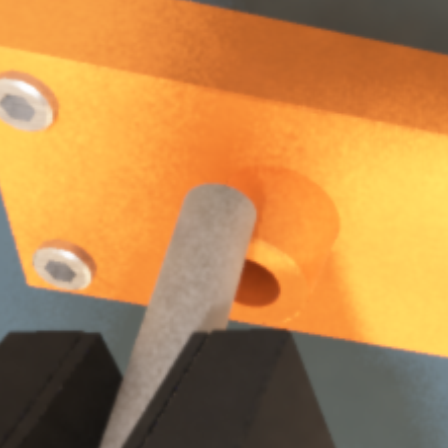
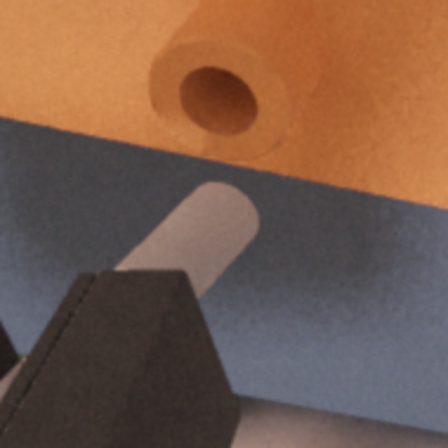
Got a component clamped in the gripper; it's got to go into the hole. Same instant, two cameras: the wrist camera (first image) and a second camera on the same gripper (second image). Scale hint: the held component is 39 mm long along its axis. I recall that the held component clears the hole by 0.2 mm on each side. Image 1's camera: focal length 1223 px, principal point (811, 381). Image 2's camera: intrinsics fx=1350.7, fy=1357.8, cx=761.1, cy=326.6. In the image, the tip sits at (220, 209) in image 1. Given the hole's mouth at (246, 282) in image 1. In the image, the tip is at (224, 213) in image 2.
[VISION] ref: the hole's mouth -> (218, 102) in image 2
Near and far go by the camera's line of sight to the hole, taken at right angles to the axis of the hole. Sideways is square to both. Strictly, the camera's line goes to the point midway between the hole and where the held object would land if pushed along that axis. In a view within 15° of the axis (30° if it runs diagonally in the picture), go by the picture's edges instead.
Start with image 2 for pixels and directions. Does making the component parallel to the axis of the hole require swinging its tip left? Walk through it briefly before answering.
Tip at (224, 213)
10 mm back along its center line: (170, 270)
If it were straight, that would be at (186, 275)
The difference has a component of 16.0 px left
At about 12.43 px/mm, that's 16.0 / 12.43 = 1.3 mm
Its rear end leans asin(1.3 / 10) = 7° that way, so its tip points right
Answer: Yes
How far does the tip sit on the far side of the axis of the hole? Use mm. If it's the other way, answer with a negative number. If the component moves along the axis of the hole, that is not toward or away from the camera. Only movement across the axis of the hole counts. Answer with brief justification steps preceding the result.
Image 2: tip at (224, 213), hole at (218, 102)
Image 1: tip at (220, 209), hole at (246, 282)
Let g be the gap along the axis, d the offset away from image 2's camera, and s the offset to the right in image 2
s ≈ 5.6 mm
In image 2 it looks 8.2 mm out along the axis: 0.57 g + 0.82 d - 0.03 s = 8.2
In image 1 it looks -5.4 mm out along the axis: 0.73 g - 0.68 d - 0.05 s = -5.4
Solving: g = 1.5 mm, d = 9.2 mm
Answer: 9.2
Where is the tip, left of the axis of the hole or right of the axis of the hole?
Right
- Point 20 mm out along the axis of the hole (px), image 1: (174, 424)
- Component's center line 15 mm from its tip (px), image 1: (187, 318)
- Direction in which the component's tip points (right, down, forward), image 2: [0.14, -0.56, 0.82]
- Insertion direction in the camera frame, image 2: [0.01, -0.60, 0.80]
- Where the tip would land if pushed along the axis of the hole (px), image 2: (229, 205)
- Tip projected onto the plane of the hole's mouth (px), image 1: (225, 200)
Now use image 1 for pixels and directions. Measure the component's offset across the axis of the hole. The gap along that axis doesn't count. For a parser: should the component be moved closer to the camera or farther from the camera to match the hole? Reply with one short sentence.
It should be moved farther from the camera.
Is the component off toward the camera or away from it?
toward
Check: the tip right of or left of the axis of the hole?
Left
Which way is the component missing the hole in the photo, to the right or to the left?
It's missing it to the left.
